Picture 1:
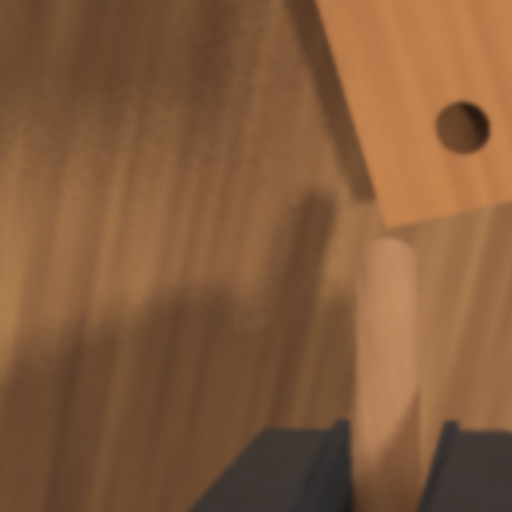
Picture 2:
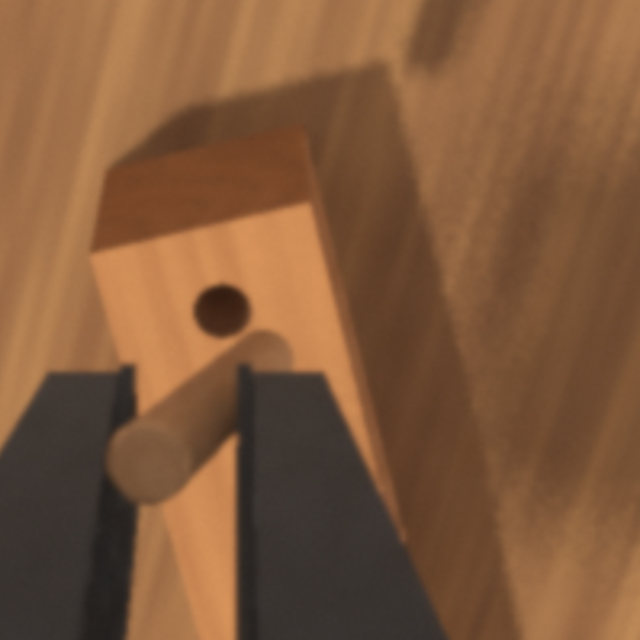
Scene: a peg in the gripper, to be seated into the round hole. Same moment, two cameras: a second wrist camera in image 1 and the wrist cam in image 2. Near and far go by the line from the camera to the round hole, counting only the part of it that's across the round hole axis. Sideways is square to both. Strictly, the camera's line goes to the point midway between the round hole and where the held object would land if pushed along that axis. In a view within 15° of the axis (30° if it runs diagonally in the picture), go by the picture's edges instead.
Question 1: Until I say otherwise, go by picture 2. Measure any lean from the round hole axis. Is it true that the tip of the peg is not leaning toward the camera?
Yes

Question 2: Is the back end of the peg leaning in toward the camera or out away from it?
toward

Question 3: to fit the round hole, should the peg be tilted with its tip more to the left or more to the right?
left

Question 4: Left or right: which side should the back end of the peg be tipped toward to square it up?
Right

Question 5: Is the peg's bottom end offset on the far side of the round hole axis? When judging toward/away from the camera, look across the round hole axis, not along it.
no

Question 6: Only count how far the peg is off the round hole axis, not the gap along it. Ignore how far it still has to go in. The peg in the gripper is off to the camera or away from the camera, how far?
To the camera, 5 mm.

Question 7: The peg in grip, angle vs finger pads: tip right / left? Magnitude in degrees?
right, 8°
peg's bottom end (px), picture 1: [388, 260]
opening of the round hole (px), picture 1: [463, 128]
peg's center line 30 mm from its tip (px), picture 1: [386, 498]
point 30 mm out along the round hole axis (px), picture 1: [417, 232]
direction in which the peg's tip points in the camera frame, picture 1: [-0.15, -0.57, 0.81]
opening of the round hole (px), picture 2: [222, 311]
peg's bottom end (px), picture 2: [263, 359]
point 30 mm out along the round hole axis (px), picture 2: [219, 444]
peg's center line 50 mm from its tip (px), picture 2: [154, 457]
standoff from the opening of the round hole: 24 mm
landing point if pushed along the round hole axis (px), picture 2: [261, 261]
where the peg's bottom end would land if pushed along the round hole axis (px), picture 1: [428, 174]
